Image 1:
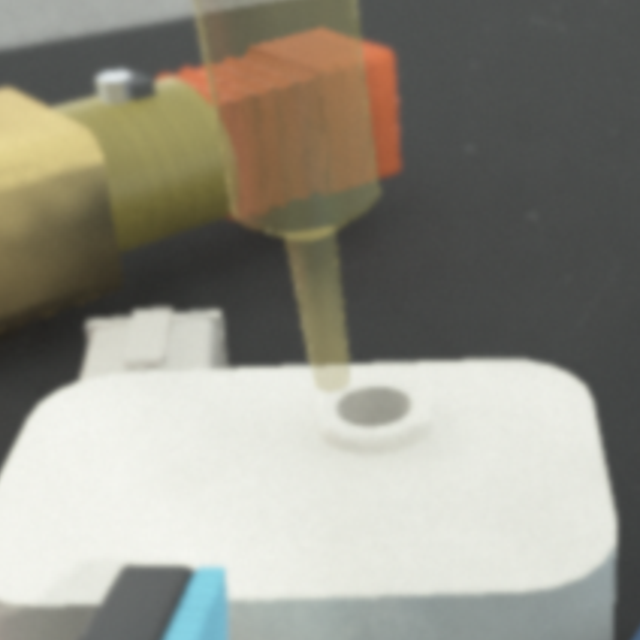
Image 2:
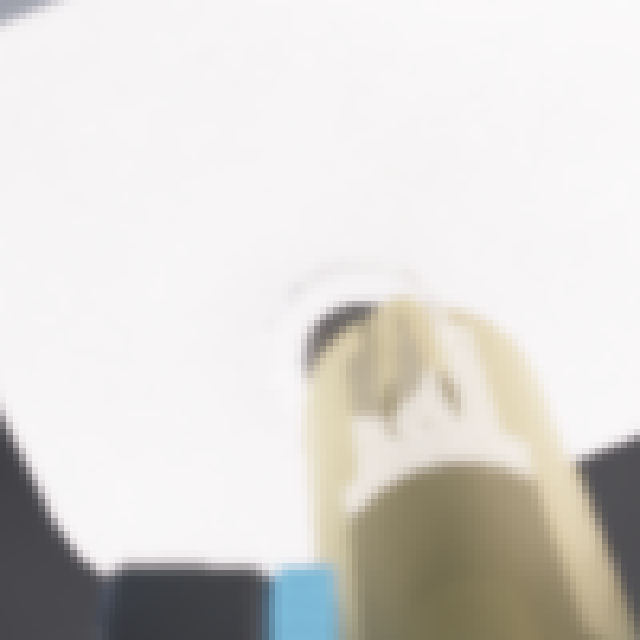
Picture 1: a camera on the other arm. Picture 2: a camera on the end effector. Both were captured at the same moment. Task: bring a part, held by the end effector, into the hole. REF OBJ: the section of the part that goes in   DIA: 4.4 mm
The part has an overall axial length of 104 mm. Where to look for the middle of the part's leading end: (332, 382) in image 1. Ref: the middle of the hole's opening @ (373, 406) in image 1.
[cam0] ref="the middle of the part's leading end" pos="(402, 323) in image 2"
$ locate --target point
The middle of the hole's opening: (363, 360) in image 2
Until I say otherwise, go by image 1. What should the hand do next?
Tilt the part's rear end 3° to the right, pivoting on its leading end. Shift the part 4 mm to the right and 2 mm further from the camera. Then push it straight in.
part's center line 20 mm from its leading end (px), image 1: (304, 195)
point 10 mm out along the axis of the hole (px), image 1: (367, 318)
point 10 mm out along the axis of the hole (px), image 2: (366, 418)
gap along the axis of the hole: 5 mm
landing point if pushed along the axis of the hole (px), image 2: (399, 299)
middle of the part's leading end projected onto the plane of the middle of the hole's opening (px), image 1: (336, 422)
